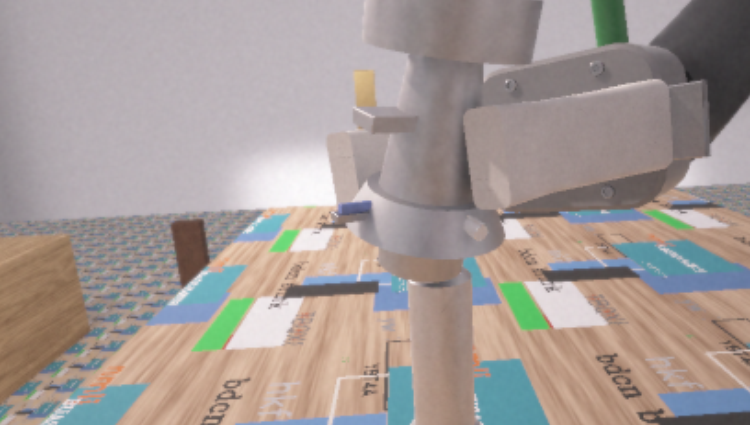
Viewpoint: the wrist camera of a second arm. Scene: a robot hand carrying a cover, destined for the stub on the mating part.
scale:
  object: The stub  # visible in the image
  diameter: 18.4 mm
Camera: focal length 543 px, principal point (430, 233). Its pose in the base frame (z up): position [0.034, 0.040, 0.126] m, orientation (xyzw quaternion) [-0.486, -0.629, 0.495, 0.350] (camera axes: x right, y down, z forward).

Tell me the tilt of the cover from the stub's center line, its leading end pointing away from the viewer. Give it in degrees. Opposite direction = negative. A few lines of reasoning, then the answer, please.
If it were straight, the cover would be seen about 72° from end-on
It's seen about 63° from end-on
Its rear end leans 72 - 63 = 9° toward the viewer, so its leading end points away from the viewer
Answer: 9

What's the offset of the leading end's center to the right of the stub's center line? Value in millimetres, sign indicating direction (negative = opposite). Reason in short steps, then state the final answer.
Leading end at (420, 262), stub at (439, 269)
Gap along the axis ≈ 4.4 mm
Pushed straight on, it lands at (421, 277)
Its miss has a component of 18.3 px to the left
Scale that way ≈ 3.61 px/mm
Offset = 18.3 / 3.61 = 5.1 mm
Answer: -5.1

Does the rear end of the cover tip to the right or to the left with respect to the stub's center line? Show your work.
Leading end at (420, 262)
50 mm back along its center line: (444, 71)
If it were straight, that would be at (410, 68)
The difference has a component of 33.2 px to the right
At about 4.19 px/mm, that's 33.2 / 4.19 = 7.9 mm
Its rear end leans asin(7.9 / 50) = 9° that way, so its leading end points to the left
Answer: Right

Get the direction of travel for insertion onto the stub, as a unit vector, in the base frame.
[0.00, 0.00, -1.00]

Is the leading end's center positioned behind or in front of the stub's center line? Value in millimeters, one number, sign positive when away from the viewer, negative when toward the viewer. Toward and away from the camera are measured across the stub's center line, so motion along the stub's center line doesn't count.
-6.3

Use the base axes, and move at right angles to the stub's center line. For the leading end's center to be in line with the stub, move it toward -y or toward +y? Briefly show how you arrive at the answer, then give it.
Move to the right ≈ 5.1 mm, along [-0.30, 0.95, 0.00]
Move away from the viewer ≈ 6.3 mm, along [-0.95, -0.30, 0.00]
y: 5.1 × 0.95 + 6.3 × -0.3 = 3.0 mm
Answer: +y

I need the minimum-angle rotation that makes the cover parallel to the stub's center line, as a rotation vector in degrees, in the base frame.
[11, -5, 0]

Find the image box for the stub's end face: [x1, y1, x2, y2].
[413, 261, 464, 278]

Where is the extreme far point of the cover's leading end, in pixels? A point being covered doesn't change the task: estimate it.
(421, 244)

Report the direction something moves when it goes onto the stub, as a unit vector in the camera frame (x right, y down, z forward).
[0.04, 0.96, 0.26]

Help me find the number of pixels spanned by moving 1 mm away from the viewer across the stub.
1.2

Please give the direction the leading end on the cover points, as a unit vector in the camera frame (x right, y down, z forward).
[-0.12, 0.91, 0.40]

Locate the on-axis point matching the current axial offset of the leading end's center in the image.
(438, 254)
